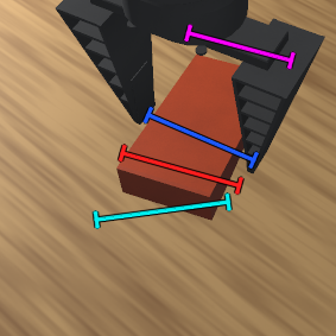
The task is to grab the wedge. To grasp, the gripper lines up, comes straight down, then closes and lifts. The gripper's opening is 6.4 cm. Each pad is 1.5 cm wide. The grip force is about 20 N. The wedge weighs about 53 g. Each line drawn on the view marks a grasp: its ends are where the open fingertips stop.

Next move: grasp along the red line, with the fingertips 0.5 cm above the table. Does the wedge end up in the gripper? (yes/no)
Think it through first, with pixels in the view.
Open fingertips: (122, 153) and (239, 185)
Way in: clear.
The fingers overlap it by 1.4 cm from their tips.
Width at the pads: 4.8 cm
Once gripped, the pads press on it head-on.
Weight: about 53 g
Center of mass: (193, 141), 1.8 cm horizontally from the middle of where it's gripped
The pads can hold that.
Answer: yes
